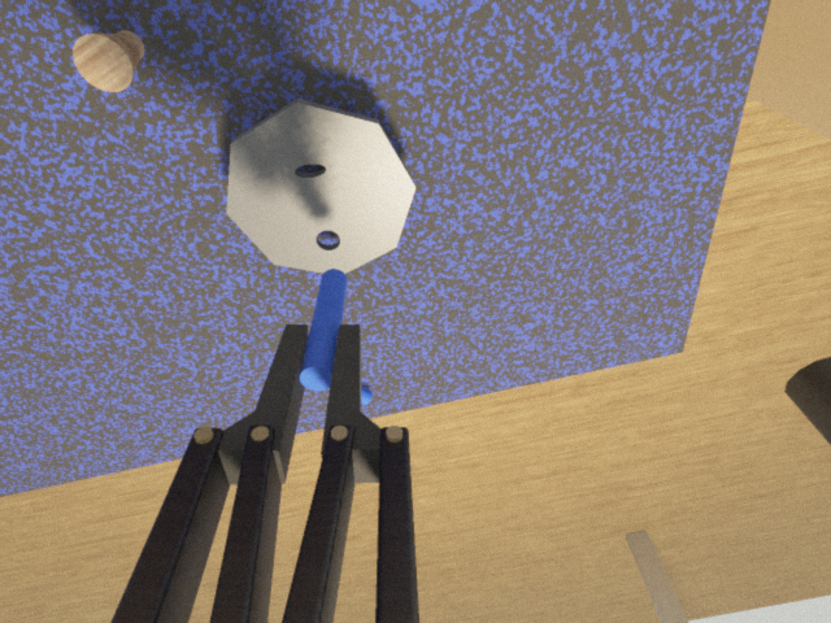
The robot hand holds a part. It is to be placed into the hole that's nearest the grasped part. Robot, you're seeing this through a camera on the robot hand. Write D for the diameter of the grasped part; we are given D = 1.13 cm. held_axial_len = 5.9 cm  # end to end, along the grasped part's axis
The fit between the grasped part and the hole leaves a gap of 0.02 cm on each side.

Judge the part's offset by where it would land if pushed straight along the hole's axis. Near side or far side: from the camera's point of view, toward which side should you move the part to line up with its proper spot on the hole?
Far side

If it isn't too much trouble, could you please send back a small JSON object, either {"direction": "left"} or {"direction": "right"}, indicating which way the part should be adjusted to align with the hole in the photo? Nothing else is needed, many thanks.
{"direction": "left"}

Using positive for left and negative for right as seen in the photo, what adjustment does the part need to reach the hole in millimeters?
+3.6 mm

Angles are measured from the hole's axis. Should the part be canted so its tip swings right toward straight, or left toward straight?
Left

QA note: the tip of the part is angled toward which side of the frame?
Right

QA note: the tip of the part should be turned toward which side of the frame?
Left

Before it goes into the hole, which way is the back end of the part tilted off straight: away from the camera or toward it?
The back end is tilted 2.9° toward the camera.
